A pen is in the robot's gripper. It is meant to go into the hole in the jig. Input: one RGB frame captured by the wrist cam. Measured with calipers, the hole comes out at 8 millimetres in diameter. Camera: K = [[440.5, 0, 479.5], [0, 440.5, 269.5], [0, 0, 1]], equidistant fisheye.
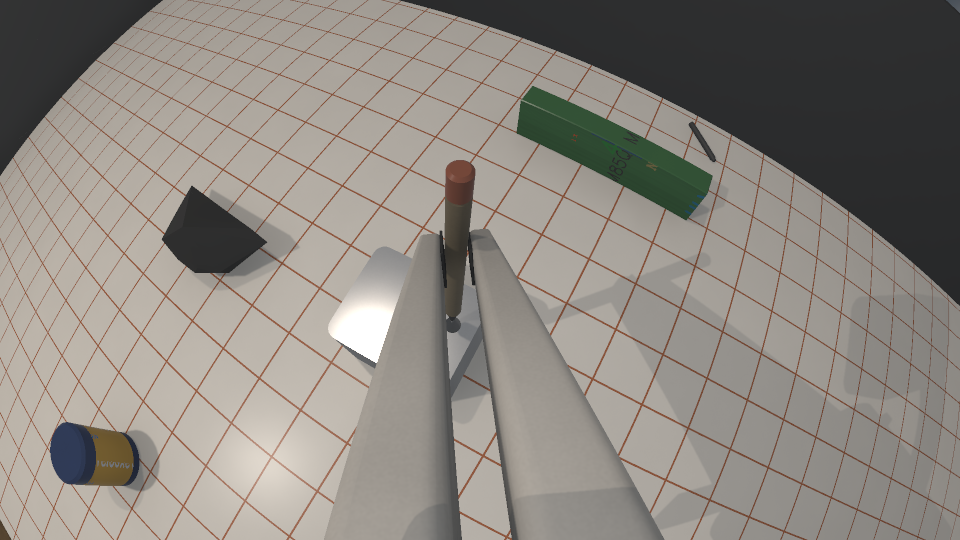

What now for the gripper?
Tilt the pen's back end 4° to the left and 2° nearer to the camera, pivoting on its lower end. Move the pen 1 mm nearer to the camera. Then push it straight in.

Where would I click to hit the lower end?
(452, 321)

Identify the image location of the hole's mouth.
(452, 324)

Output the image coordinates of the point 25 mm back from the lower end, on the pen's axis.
(453, 302)

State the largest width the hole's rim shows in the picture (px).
17

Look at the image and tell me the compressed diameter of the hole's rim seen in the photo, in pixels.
16

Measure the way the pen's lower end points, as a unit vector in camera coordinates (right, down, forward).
[-0.07, 0.43, 0.90]

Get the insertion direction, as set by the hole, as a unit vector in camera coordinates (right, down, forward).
[-0.02, 0.39, 0.92]

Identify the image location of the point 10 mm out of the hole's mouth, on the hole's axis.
(451, 318)

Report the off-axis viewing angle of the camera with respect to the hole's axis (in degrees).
16

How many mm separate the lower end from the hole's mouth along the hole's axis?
2 mm

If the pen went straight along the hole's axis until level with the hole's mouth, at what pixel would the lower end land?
(452, 323)

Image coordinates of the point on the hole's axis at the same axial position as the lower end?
(452, 323)
